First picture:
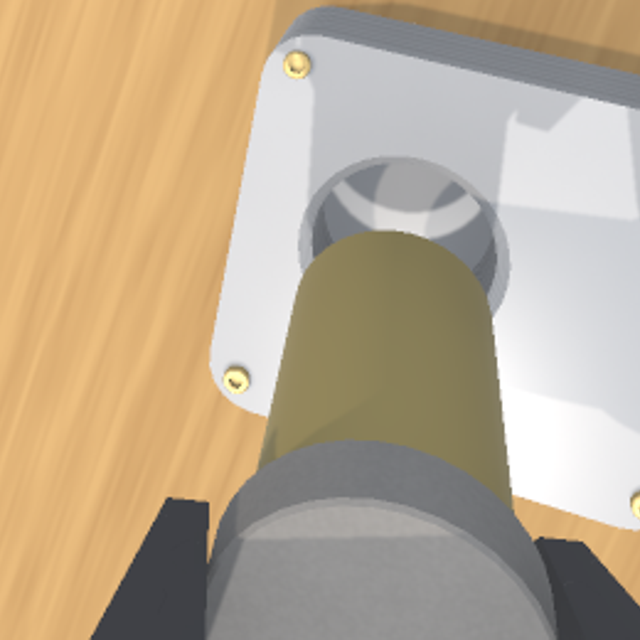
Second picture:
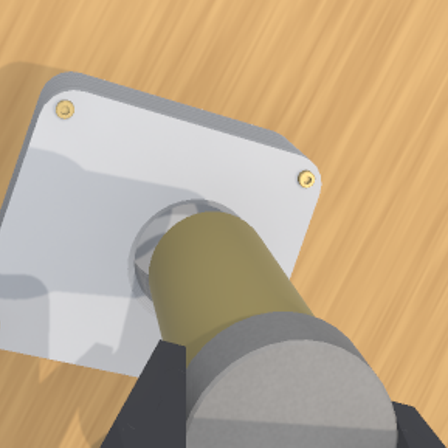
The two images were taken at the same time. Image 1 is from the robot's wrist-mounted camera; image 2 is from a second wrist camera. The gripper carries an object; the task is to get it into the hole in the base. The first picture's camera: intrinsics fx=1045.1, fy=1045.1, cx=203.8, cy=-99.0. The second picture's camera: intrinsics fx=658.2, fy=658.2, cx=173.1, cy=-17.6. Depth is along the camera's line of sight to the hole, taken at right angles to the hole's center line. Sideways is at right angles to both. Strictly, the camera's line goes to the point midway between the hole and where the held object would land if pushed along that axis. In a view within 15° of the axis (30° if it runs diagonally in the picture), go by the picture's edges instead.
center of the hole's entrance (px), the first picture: [401, 256]
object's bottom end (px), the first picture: [391, 321]
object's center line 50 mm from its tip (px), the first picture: [377, 583]
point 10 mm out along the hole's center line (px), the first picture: [397, 285]
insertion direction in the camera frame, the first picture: [0.24, -0.13, 0.96]
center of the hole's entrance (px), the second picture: [192, 262]
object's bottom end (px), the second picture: [209, 271]
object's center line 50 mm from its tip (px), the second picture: [272, 411]
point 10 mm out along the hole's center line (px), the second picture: [200, 282]
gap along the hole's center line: 13.0 mm
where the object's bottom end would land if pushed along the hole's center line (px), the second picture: [197, 246]
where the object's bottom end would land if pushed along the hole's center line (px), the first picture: [396, 281]
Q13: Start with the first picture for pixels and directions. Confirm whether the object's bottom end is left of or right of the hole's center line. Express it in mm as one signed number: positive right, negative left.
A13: -0.3
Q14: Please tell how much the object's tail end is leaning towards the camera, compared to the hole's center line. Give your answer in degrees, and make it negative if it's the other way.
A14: -2.3
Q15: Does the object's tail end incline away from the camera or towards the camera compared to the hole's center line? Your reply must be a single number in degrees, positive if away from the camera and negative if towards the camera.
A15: +2.3
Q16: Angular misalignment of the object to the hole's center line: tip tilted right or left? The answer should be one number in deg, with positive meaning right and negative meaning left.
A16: -2.4
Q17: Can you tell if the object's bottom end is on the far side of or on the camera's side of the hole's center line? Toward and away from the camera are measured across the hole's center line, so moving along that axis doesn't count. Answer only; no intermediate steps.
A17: far side
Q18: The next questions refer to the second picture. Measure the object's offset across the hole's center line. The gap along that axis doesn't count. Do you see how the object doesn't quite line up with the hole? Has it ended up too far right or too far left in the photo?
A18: It's ended up too far right.
